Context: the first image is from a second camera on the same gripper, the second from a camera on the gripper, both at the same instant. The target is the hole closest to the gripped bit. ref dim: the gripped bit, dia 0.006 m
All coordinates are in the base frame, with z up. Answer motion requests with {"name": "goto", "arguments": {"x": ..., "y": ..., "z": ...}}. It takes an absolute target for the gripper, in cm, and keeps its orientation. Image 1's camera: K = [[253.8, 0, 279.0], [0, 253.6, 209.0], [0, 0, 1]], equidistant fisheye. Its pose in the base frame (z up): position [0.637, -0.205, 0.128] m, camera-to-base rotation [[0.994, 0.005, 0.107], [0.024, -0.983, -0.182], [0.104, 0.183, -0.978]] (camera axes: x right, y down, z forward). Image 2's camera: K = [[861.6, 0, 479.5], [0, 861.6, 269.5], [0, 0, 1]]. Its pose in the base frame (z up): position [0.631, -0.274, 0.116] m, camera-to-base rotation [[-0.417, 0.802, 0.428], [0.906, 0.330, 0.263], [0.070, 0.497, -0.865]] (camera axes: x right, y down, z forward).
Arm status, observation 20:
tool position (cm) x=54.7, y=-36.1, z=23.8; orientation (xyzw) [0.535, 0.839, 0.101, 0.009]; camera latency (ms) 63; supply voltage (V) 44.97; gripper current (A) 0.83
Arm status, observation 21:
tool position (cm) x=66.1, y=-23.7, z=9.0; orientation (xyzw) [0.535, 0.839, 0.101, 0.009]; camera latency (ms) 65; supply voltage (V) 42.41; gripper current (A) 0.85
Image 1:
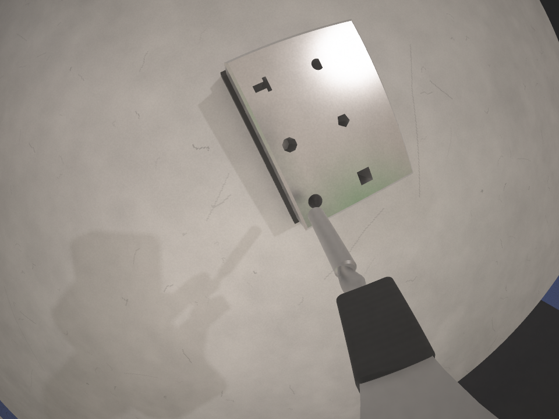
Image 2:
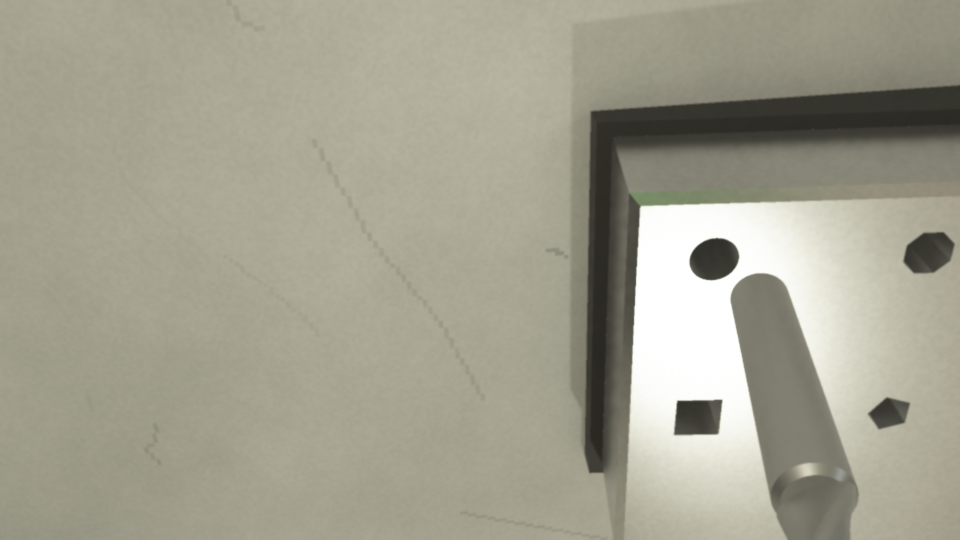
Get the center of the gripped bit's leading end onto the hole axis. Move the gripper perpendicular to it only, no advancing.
{"name": "goto", "arguments": {"x": 66.5, "y": -23.6, "z": 9.0}}
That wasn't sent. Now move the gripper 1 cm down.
{"name": "goto", "arguments": {"x": 66.1, "y": -23.7, "z": 8.0}}
